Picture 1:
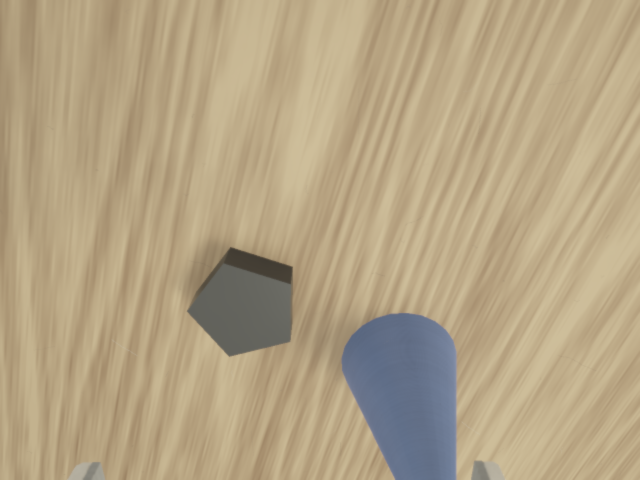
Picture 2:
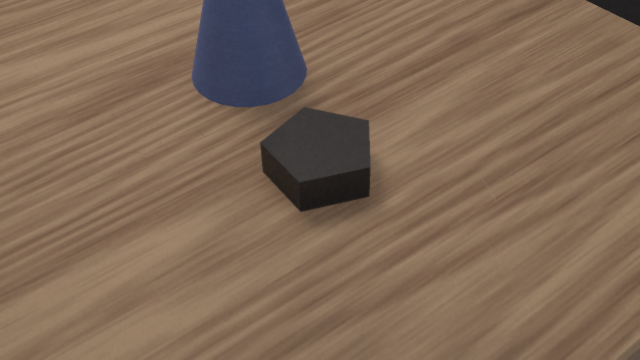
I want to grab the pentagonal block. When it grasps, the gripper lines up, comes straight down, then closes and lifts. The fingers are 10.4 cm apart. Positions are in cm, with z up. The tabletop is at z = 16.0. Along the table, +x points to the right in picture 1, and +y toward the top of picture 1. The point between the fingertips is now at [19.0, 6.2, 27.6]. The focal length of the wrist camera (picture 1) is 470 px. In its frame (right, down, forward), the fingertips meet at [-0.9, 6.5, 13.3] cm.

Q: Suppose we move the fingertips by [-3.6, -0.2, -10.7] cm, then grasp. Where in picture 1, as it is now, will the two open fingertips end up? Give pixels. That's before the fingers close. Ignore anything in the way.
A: [123, 288] and [334, 287]

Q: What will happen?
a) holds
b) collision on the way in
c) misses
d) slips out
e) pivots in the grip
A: a
